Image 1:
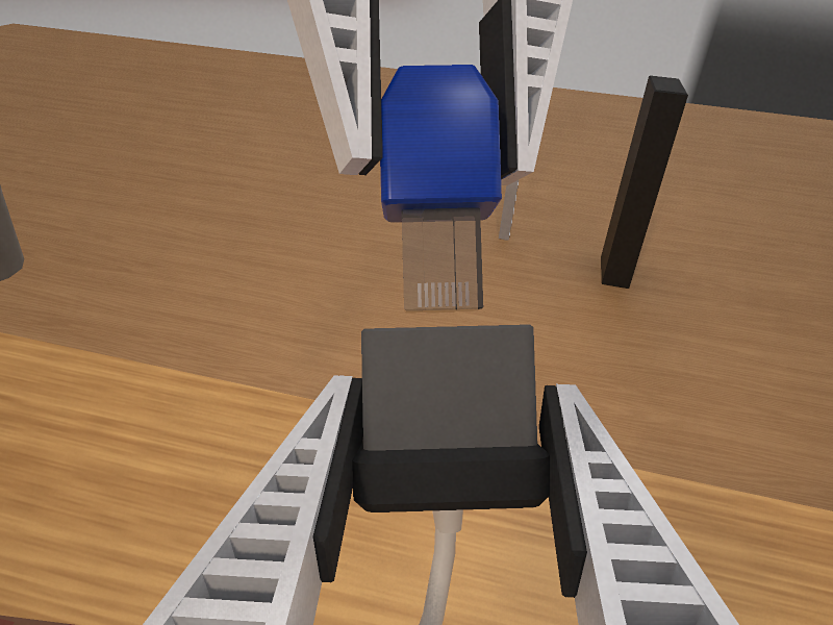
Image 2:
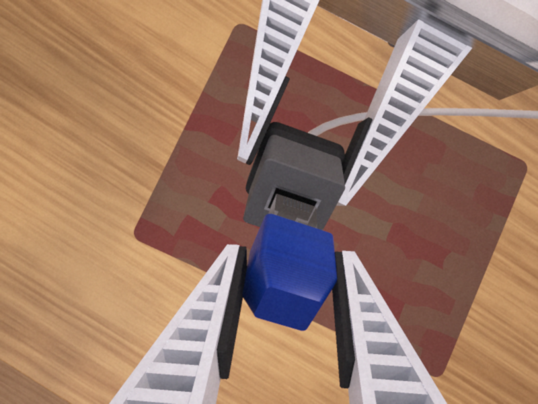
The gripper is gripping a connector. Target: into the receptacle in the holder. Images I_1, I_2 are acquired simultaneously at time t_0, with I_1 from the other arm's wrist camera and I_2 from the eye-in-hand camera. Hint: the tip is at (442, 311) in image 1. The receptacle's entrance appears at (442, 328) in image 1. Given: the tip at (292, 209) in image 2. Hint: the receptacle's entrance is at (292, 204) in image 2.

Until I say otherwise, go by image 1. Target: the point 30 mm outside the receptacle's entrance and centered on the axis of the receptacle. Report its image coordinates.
(437, 133)
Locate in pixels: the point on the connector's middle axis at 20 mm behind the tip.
(438, 180)
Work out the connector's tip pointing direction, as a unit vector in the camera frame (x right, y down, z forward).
[0.03, 1.00, -0.05]
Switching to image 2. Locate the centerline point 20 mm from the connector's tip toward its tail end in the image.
(289, 257)
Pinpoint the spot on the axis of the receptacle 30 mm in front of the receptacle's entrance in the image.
(288, 280)
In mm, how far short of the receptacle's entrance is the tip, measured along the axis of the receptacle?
2.6 mm
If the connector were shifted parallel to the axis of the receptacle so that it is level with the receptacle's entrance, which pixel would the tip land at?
(292, 204)
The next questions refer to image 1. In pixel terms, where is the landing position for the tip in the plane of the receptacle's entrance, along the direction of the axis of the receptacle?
(442, 328)
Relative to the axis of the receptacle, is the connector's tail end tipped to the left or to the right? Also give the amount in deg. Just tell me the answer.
0.2 degrees left
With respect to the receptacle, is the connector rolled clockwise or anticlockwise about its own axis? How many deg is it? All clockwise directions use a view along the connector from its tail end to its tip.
0.0 degrees
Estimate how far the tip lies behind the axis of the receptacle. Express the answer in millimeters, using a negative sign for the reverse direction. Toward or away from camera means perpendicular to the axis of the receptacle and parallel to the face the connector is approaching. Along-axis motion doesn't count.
-0.2
